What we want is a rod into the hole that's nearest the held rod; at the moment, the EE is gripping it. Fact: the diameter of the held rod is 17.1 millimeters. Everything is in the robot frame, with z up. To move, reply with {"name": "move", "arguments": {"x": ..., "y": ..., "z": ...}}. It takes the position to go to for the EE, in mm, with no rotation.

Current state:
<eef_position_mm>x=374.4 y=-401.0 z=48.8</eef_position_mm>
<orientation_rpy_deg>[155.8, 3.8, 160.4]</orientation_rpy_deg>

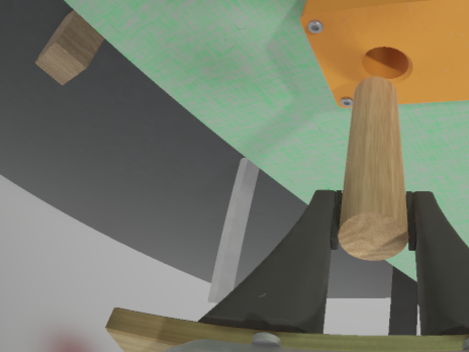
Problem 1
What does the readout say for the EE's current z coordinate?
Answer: 48.8
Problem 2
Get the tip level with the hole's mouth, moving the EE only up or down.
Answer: {"name": "move", "arguments": {"x": 374.4, "y": -401.0, "z": 34.5}}
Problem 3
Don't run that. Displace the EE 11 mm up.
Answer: {"name": "move", "arguments": {"x": 374.4, "y": -401.0, "z": 59.8}}
